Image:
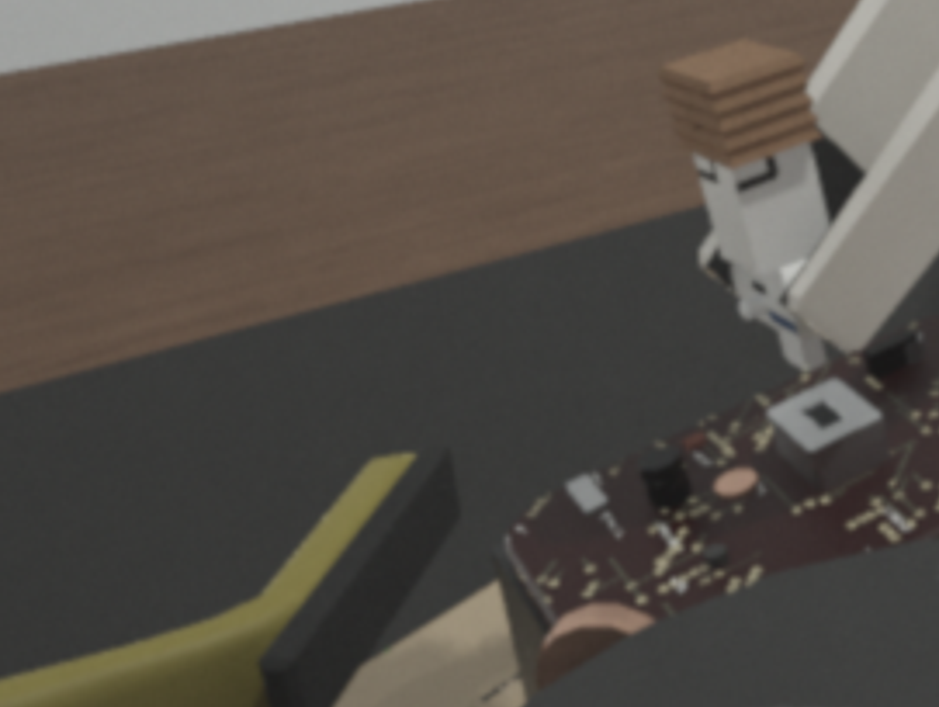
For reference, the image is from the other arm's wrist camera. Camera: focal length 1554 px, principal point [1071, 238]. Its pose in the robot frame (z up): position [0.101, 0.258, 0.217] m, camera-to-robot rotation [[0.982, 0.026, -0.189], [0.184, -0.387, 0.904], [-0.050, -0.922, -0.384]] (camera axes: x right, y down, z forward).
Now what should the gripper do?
Tilt the gripped part's tail end 5 deg to the near side, pivoting on its tip. Twist it 3 deg clockwise, as seen from its tail end. Shift the gripped part 4 mm to the far side. Then push it straight in.
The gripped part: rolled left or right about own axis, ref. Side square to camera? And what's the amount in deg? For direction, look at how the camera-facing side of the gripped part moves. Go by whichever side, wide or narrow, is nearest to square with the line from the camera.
Hard to tell from this view: somewhere between 16 deg right and 51 deg right. A closer look or another angle would help.
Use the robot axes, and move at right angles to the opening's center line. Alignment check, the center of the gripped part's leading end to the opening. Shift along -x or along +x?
-x
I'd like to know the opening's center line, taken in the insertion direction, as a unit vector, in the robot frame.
[0.09, 0.09, -0.99]
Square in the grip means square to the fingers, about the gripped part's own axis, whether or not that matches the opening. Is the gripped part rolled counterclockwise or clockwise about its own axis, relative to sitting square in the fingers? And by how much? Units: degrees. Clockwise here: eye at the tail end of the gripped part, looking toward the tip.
Unclear from this view: probably between 18 deg clockwise and 17 deg counterclockwise. A closer look or another angle would help.
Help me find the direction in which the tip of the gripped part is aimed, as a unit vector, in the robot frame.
[0.12, 0.02, -0.99]
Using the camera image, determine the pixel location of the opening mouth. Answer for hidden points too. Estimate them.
[823, 413]
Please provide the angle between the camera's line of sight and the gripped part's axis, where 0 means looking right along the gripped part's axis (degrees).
66 deg
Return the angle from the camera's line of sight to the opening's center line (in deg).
59 deg
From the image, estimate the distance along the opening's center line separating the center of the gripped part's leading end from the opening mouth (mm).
11 mm
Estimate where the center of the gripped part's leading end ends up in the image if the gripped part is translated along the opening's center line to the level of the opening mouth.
[824, 426]
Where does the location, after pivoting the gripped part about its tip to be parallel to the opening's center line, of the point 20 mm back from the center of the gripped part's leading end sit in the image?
[772, 240]
